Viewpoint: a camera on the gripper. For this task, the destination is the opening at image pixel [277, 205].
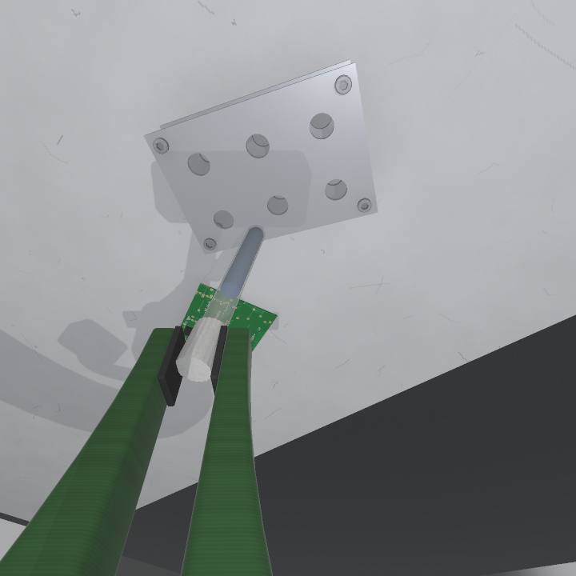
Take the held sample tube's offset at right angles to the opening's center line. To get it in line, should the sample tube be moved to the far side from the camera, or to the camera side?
To the camera side, 8.5 mm.

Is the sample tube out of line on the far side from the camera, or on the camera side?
On the far side from the camera, 8.5 mm.

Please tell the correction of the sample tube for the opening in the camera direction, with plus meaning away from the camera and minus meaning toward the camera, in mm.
-8.5 mm

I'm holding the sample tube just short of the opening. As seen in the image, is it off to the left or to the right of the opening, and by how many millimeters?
To the left, 6.6 mm

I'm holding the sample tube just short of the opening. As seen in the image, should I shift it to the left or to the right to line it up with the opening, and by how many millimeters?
To the right, 6.6 mm

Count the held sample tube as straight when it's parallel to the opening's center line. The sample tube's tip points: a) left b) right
b

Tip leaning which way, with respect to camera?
Toward the camera.

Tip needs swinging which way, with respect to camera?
Away from the camera.
